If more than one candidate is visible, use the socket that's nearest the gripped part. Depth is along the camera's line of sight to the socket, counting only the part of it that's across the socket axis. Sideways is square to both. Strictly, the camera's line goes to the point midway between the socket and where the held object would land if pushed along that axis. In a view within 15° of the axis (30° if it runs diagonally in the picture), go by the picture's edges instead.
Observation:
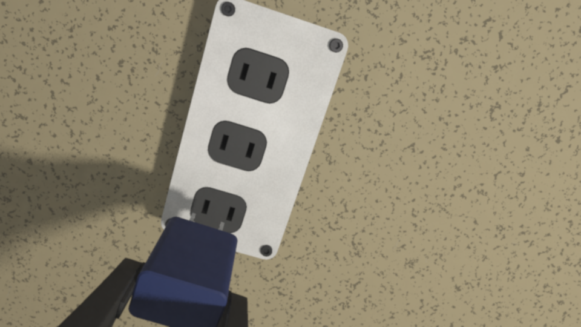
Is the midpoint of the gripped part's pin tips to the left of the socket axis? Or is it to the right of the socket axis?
left
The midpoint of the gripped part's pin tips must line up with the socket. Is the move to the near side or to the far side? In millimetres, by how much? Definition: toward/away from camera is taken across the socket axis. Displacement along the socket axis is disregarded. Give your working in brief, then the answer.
Tip at (206, 223), socket at (218, 210)
Gap along the axis ≈ 26.5 mm
Pushed straight in, it lands at (215, 200)
Its miss has a component of 8.3 px to the near side
Scale that way ≈ 1.88 px/mm
Offset = 8.3 / 1.88 = 4.4 mm
Final answer: far side, 4.4 mm
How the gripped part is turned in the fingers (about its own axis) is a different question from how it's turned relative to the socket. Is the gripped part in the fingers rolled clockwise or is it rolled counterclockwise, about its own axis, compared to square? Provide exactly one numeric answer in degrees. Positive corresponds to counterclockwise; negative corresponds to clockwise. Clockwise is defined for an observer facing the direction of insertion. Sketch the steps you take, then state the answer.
Across its tip, its midline runs from (190, 218) to (222, 228)
Square in the fingers, that would run from (190, 218) to (222, 229)
So it's rolled about 1° counterclockwise
Final answer: 1
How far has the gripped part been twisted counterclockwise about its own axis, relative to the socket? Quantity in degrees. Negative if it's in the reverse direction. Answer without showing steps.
-3
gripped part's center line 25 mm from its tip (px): (196, 252)
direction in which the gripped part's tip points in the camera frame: [-0.03, -0.30, 0.95]
